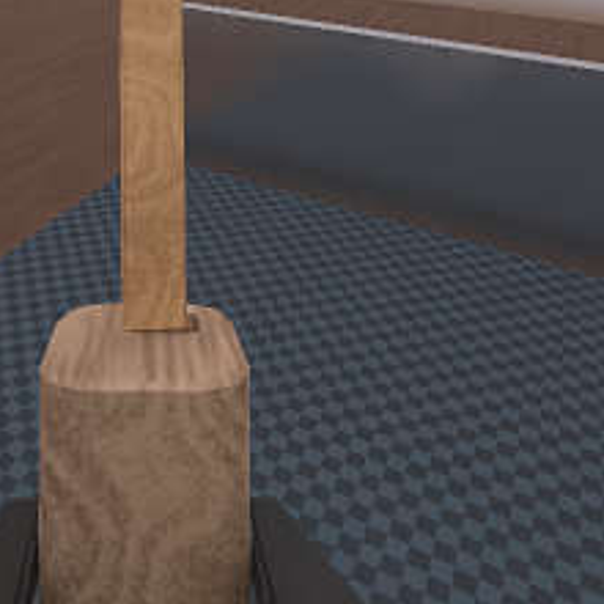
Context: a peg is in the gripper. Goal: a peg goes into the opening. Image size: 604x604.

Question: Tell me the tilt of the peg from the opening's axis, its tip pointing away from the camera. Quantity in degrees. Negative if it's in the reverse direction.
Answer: 1
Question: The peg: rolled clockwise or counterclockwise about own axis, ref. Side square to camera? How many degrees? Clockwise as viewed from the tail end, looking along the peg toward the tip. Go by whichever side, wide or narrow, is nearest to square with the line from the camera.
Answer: 6° counterclockwise
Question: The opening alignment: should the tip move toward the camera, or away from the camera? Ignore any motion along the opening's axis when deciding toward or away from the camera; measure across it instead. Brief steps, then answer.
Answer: Tip at (153, 322), opening at (165, 322)
Gap along the axis ≈ 1.2 mm
Pushed straight in, it lands at (153, 331)
Its miss has a component of 9.3 px toward the camera
Scale that way ≈ 2.38 px/mm
Offset = 9.3 / 2.38 = 3.9 mm
Answer: Away
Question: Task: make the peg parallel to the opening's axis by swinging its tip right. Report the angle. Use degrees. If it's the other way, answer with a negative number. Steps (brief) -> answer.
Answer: Tip at (153, 322)
30 mm back along its center line: (150, 96)
If it were straight, that would be at (153, 96)
The difference has a component of 2.3 px left
At about 7.4 px/mm, that's 2.3 / 7.4 = 0.3 mm
Its tail end leans asin(0.3 / 30) = 1° that way, so its tip points right
Answer: -1
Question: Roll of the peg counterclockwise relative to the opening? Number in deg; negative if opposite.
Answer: 6
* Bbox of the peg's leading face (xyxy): [124, 313, 183, 332]
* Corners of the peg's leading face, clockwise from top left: (124, 315), (175, 313), (183, 330), (128, 332)
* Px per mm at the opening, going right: 7.2
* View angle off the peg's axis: 72°
